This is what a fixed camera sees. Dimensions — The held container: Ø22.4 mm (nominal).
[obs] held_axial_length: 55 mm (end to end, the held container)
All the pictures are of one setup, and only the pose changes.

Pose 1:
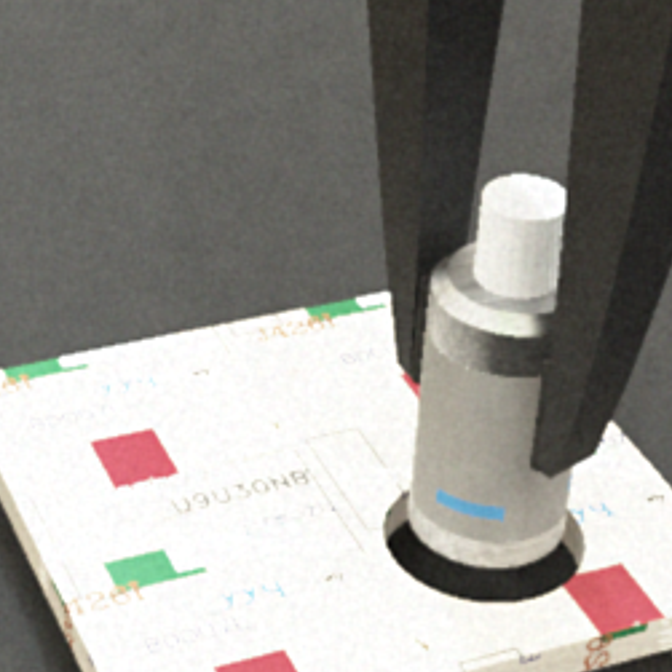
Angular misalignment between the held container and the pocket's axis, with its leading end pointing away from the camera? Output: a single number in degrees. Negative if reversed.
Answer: 0

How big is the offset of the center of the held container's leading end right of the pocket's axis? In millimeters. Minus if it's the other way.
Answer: 0.0

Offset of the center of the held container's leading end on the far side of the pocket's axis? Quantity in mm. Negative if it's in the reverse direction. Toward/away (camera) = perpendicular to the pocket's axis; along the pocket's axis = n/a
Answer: 0.0

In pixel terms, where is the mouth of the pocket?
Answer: (483, 535)

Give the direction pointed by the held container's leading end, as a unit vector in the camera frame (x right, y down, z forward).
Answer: [-0.03, 0.82, 0.57]

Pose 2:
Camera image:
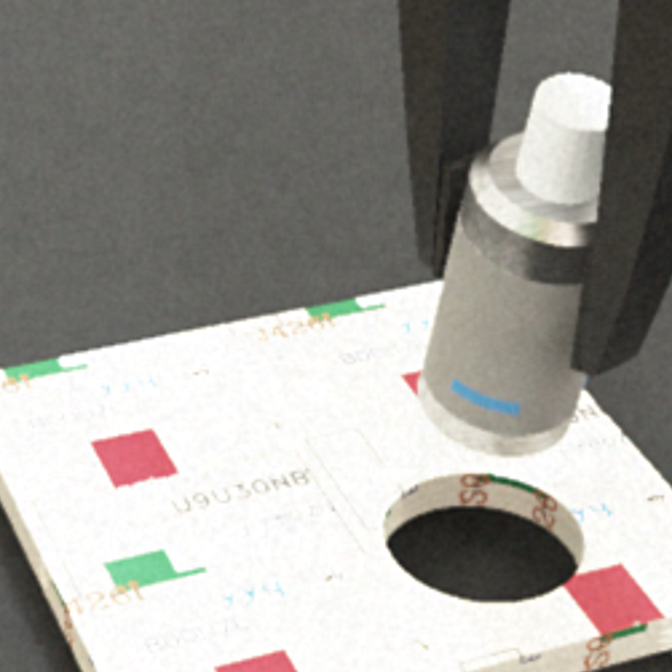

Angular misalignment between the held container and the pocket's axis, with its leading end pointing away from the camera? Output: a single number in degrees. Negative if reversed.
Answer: 8

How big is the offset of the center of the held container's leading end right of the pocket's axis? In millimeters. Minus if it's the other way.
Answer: -0.9

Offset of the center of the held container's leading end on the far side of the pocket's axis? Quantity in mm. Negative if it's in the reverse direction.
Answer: 6.6

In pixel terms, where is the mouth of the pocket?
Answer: (483, 535)

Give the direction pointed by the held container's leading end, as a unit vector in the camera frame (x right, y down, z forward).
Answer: [-0.11, 0.71, 0.69]

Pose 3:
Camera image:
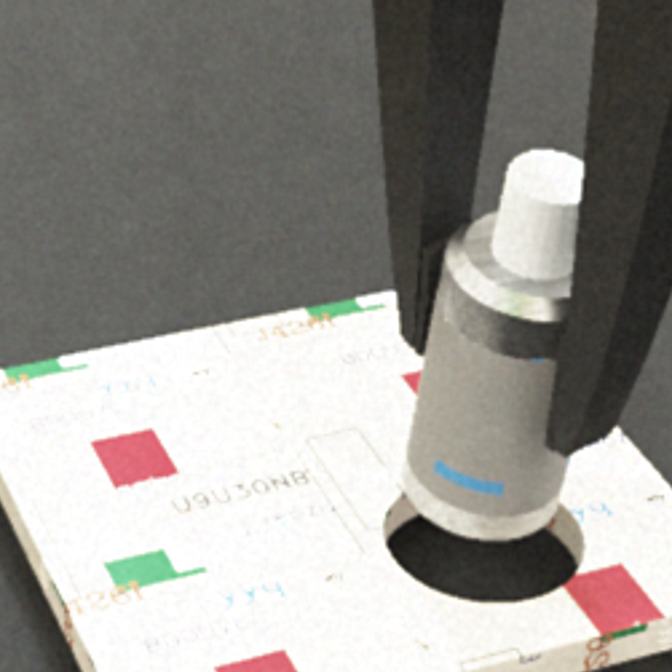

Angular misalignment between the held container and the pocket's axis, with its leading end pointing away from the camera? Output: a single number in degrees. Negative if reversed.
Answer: 5

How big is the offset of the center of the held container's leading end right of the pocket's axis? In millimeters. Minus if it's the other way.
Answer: -1.5

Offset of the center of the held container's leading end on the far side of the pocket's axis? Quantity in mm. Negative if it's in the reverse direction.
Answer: -1.6

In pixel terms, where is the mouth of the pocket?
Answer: (483, 535)

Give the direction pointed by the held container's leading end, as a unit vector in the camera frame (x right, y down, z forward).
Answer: [-0.10, 0.76, 0.64]

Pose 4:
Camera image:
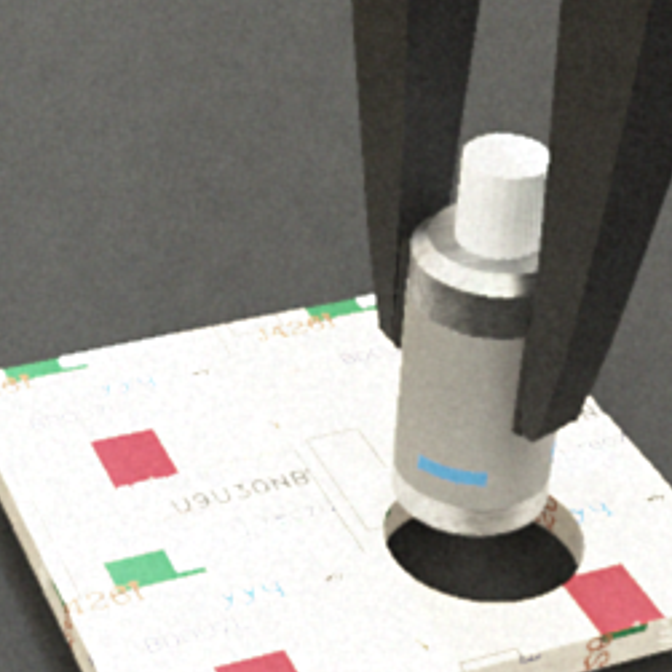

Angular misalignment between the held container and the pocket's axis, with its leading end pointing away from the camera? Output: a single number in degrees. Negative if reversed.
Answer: 0

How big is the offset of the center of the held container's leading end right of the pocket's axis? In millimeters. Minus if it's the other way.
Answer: -2.9

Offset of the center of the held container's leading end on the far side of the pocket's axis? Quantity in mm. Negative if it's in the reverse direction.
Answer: -1.1

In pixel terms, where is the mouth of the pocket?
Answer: (483, 535)

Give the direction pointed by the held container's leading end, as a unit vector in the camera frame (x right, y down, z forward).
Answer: [-0.03, 0.82, 0.57]

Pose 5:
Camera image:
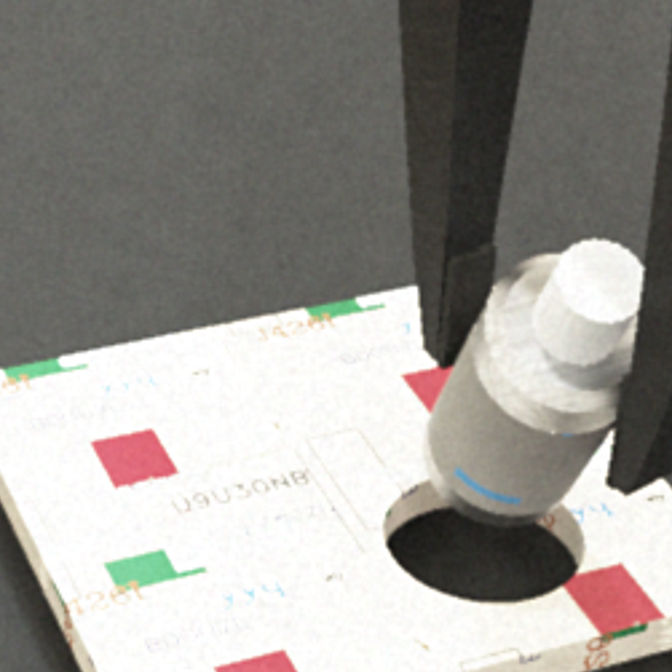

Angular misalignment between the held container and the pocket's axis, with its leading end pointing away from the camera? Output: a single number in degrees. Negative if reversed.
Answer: 28

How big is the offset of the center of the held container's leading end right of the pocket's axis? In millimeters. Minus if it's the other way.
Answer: 0.4

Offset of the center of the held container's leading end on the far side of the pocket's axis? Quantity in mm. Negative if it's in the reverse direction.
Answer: 4.8

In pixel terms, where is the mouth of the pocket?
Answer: (483, 535)

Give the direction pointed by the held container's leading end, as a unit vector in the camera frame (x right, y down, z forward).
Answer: [-0.12, 0.44, 0.89]

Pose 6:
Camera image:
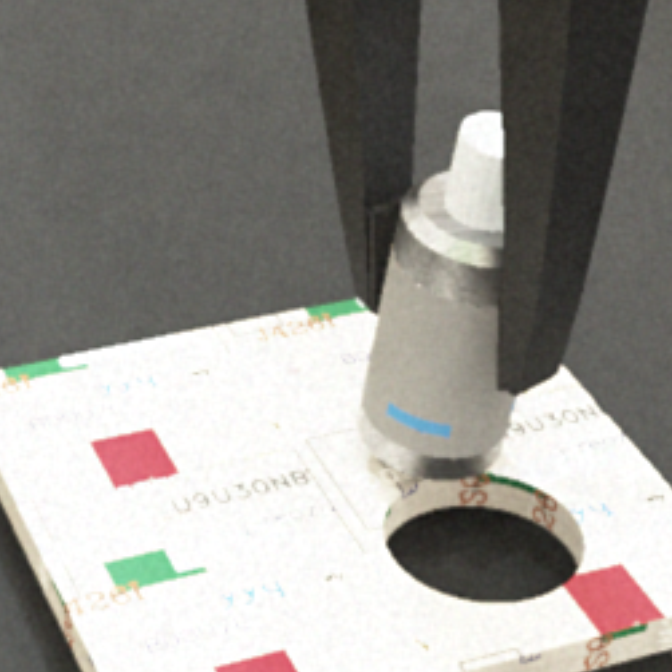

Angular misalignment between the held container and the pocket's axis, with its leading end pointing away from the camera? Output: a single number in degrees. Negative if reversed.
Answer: 3

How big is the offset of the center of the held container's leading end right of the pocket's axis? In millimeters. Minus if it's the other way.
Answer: -9.8

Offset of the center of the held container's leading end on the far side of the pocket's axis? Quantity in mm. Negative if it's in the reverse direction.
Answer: 18.0

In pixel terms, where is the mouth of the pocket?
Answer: (483, 535)

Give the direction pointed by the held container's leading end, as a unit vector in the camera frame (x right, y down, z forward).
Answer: [-0.13, 0.77, 0.62]

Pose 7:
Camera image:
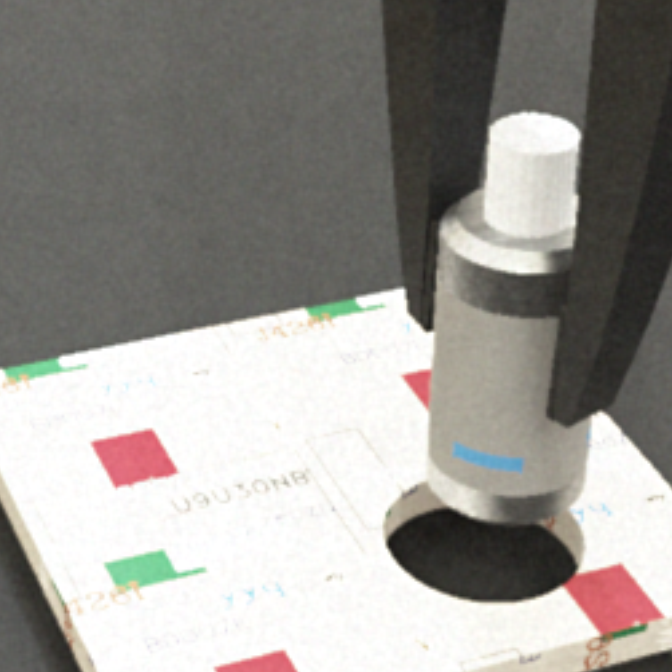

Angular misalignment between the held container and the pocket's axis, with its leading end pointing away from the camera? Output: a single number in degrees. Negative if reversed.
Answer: -2

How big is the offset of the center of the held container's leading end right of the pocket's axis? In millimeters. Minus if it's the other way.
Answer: 2.0

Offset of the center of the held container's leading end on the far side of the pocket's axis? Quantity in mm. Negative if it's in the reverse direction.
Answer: -1.7

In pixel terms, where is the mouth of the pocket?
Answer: (483, 535)

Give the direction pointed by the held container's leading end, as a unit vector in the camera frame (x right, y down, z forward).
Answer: [0.00, 0.85, 0.53]

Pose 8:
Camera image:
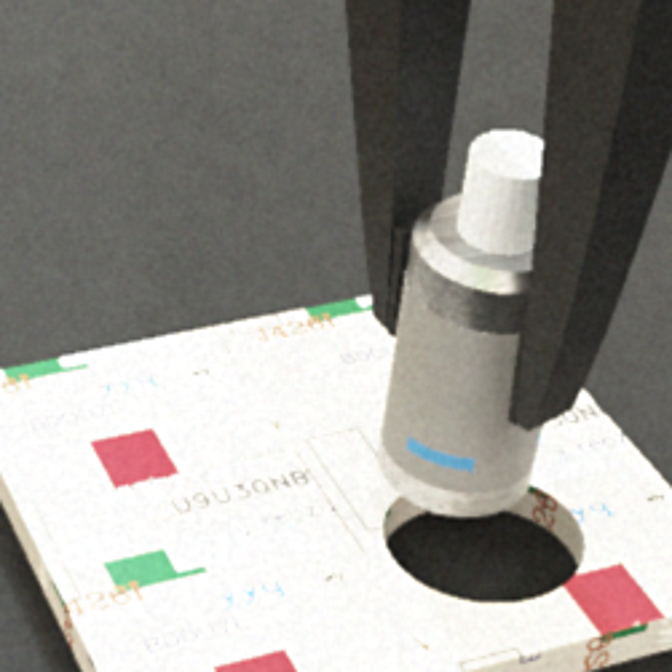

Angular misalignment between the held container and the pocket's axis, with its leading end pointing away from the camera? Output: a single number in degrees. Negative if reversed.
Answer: 3

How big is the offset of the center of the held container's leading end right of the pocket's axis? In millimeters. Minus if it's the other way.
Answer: -5.5

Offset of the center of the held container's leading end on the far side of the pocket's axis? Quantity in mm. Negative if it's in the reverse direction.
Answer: 5.0

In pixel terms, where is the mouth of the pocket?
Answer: (483, 535)

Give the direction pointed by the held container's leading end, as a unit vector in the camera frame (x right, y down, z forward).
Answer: [-0.08, 0.78, 0.62]
